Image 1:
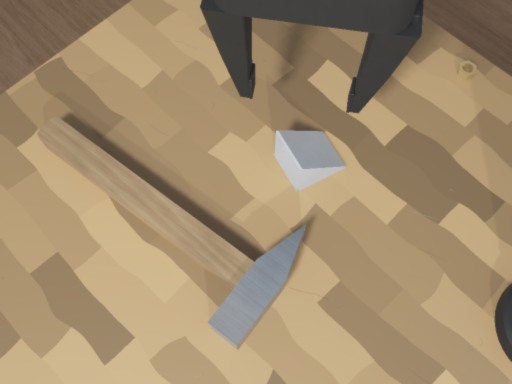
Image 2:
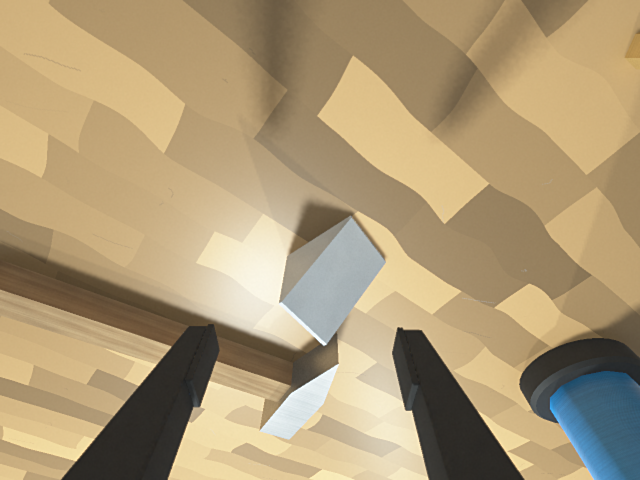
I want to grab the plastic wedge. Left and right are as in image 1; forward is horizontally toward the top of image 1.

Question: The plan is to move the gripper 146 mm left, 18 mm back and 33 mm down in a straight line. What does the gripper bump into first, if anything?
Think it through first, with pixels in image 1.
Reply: Path of the gripper's tip: [300, 97] to [122, 138]
Height above the table: 80 mm to 48 mm
Nothing is in the way.
Answer: Nothing
